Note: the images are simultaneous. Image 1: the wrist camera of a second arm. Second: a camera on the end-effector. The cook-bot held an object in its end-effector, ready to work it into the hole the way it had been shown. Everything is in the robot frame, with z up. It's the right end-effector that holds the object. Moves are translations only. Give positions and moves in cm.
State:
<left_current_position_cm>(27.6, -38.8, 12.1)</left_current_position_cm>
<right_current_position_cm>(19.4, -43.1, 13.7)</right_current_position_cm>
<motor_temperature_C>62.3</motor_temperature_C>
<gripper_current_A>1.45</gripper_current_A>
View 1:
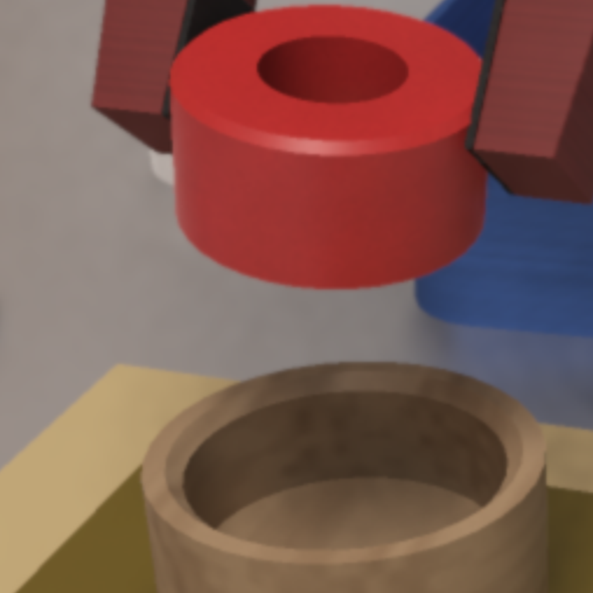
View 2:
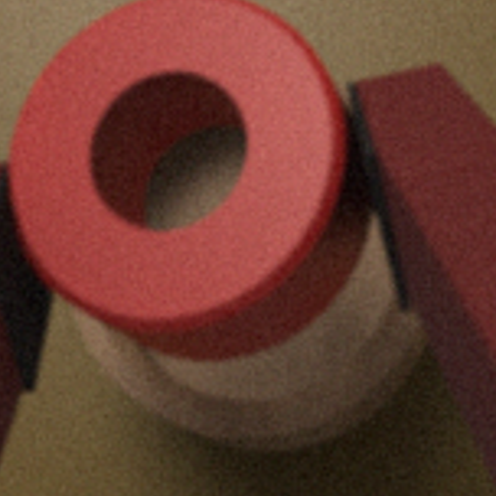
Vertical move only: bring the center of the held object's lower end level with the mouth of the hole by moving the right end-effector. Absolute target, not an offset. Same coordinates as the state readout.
(19.4, -43.1, 10.4)
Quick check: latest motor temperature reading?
62.3 C
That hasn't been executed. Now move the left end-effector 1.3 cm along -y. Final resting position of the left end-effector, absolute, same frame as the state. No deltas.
(27.6, -40.1, 12.1)
